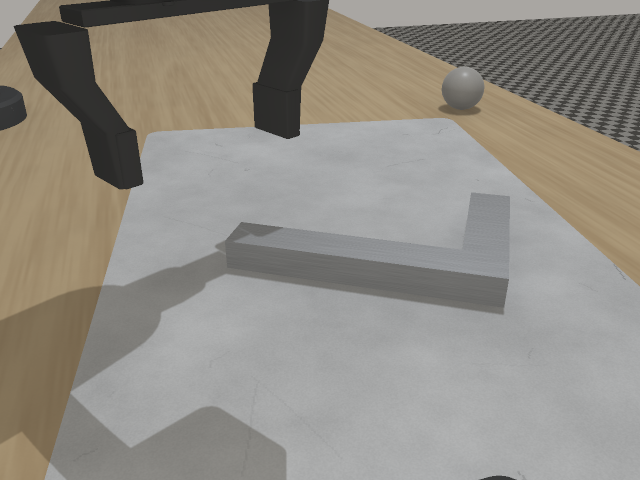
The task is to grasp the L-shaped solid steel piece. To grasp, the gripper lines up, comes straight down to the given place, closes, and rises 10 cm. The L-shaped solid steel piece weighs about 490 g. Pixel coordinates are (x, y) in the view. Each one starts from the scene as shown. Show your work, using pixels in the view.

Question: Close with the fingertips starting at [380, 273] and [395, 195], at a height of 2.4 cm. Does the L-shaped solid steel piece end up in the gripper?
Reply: Way in: clear.
Between the pads: nothing. They close 0.9 cm short of it.
Answer: No

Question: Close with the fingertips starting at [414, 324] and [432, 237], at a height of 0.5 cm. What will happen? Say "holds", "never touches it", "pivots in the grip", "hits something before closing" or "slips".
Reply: Way in: clear.
The fingers overlap it by 1.0 cm from their tips.
Width at the pads: 2.1 cm
Once gripped, the pads press on it head-on.
Weight: about 490 g
Center of mass: [407, 251], 1.9 cm horizontally from the middle of where it's gripped
The pads can hold that.
Answer: holds

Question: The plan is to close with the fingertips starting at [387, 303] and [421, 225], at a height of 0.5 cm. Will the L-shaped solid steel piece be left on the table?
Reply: Way in: clear.
The fingers overlap it by 1.0 cm from their tips.
Width at the pads: 2.0 cm
Once gripped, the pads press on it head-on.
Weight: about 490 g
Center of mass: [407, 251], 1.5 cm horizontally from the middle of where it's gripped
The pads can hold that.
Answer: No

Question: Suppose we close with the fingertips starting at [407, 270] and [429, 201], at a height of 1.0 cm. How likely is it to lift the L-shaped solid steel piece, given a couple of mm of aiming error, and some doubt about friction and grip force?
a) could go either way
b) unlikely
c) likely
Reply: Way in: a finger hits the L-shaped solid steel piece at [378, 262].
Answer: b

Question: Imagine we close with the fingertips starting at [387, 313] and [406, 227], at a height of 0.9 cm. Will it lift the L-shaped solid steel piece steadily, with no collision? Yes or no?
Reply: Way in: clear.
The fingers overlap it by 0.6 cm from their tips.
Width at the pads: 2.1 cm
Once gripped, the pads press on it head-on.
Weight: about 490 g
Center of mass: [407, 251], 1.5 cm horizontally from the middle of where it's gripped
The pads can hold that.
Answer: Yes
